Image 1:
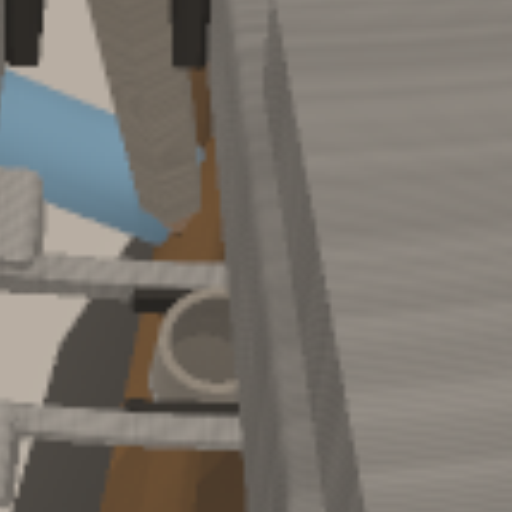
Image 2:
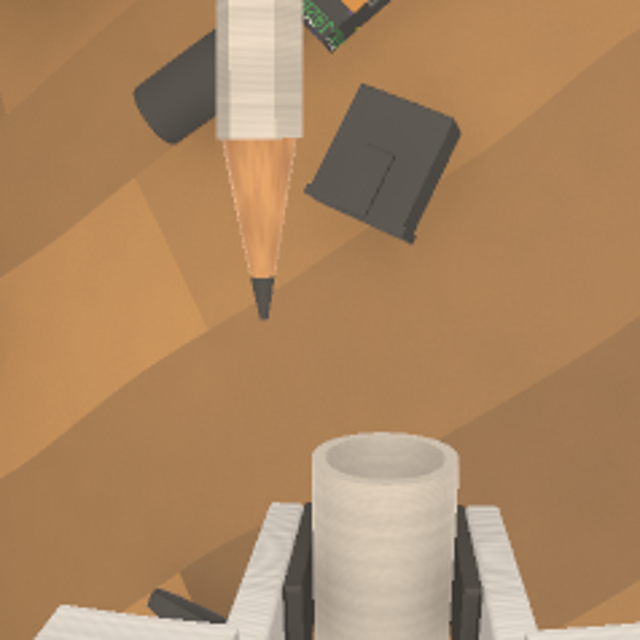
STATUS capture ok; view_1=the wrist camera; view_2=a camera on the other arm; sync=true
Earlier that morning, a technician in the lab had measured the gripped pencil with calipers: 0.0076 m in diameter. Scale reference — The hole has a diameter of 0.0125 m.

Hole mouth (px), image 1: [218, 339]
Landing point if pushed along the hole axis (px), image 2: [267, 477]
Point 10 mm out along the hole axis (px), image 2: [387, 362]
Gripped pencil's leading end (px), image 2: [264, 319]
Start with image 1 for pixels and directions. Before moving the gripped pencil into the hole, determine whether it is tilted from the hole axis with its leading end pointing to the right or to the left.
Right
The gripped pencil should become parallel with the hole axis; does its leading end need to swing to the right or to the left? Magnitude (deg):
6° left
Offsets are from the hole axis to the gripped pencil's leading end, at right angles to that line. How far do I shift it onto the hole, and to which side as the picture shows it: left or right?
5.6 mm to the right
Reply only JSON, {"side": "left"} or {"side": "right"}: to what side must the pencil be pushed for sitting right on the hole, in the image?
{"side": "right"}
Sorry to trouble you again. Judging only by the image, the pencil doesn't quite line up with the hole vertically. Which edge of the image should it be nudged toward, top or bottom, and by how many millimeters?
Bottom, 11.7 mm
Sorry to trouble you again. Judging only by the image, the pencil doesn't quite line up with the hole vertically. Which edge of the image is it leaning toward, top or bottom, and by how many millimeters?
Top, 11.7 mm
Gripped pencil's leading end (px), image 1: [178, 232]
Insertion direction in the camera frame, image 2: [-0.01, 0.99, 0.11]
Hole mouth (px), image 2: [385, 456]
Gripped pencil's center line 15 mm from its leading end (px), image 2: [259, 151]
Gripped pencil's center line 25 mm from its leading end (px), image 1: [166, 171]
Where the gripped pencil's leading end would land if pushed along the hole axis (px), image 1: [172, 260]
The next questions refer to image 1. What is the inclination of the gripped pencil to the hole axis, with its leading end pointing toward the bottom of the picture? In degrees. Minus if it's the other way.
+1
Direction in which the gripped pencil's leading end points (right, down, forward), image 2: [0.00, 0.98, 0.21]
